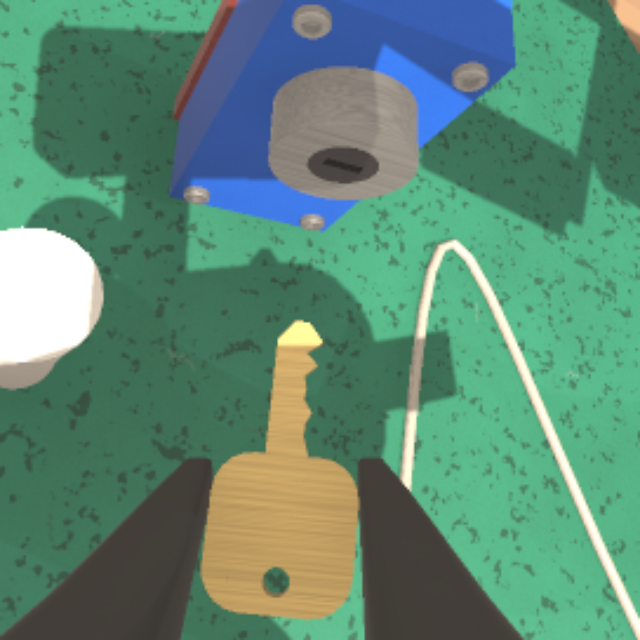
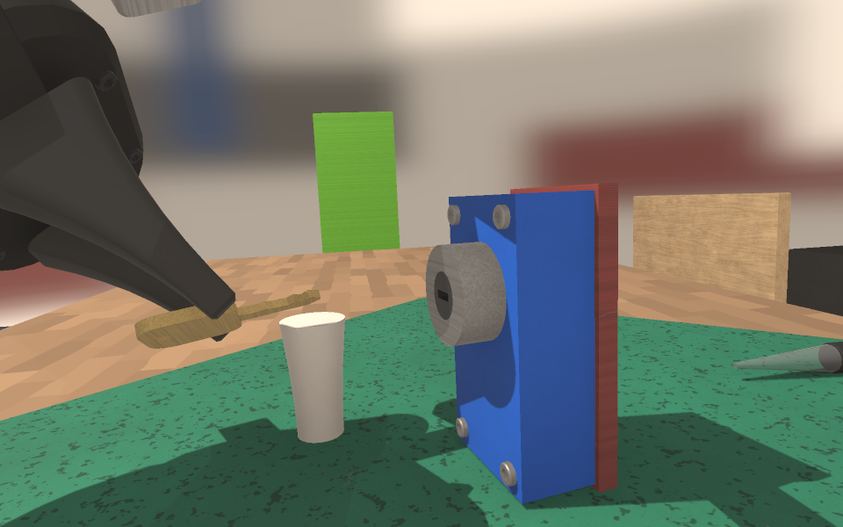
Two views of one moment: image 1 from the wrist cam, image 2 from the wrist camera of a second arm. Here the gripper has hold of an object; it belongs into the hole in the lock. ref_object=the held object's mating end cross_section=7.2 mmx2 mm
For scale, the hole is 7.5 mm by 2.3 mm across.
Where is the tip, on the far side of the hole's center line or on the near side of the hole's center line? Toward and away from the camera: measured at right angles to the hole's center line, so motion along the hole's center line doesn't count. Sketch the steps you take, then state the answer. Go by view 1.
View 1: tip at (303, 322), hole at (343, 165)
View 2: tip at (319, 294), hole at (443, 295)
Let g be the gap along the axis, d the offset away from view 1's camera, and s the offset to the right in view 1
s ≈ -5.6 mm
In view 1 it looks 25.1 mm out along the axis: 0.87 g + 0.5 d + 0.01 s = 25.1
In view 2 it looks -3.9 mm across the axis (down is positive): 0.98 d - 0.21 s = -3.9
Solving: g = 31.9 mm, d = -5.2 mm
Answer: Near side

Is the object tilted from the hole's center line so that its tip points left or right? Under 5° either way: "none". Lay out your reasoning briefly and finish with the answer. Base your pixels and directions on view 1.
Tip at (303, 322)
30 mm back along its center line: (282, 522)
If it were straight, that would be at (291, 523)
The difference has a component of 9.9 px left
At about 6.87 px/mm, that's 9.9 / 6.87 = 1.4 mm
Its tail end leans asin(1.4 / 30) = 3° that way, so its tip points right
Answer: none

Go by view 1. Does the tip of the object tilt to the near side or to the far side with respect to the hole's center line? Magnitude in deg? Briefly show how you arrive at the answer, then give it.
If it were straight, the object would be seen about 73° from end-on
It's seen about 80° from end-on
Its tail end leans 80 - 73 = 7° to the far side, so its tip points to the near side
Answer: Near side, 7°

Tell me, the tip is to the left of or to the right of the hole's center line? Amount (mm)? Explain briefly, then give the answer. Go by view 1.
Tip at (303, 322), hole at (343, 165)
Gap along the axis ≈ 32.0 mm
Pushed straight in, it lands at (312, 149)
Its miss has a component of 31.1 px left
Scale that way ≈ 5.54 px/mm
Offset = 31.1 / 5.54 = 5.6 mm
Answer: Left, 5.6 mm

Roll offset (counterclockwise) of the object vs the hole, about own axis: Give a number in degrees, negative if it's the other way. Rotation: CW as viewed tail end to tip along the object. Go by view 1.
25
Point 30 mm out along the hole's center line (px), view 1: (337, 322)
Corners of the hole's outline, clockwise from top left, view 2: (437, 289), (448, 293), (448, 302), (438, 297)
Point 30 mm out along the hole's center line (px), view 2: (332, 308)
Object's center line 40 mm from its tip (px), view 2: (153, 335)
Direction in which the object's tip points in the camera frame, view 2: [0.92, -0.22, 0.31]
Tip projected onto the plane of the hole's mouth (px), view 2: (433, 282)

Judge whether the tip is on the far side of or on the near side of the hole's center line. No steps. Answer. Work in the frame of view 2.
Far side

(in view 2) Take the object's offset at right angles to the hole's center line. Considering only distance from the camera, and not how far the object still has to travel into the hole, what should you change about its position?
Move it closer to the camera
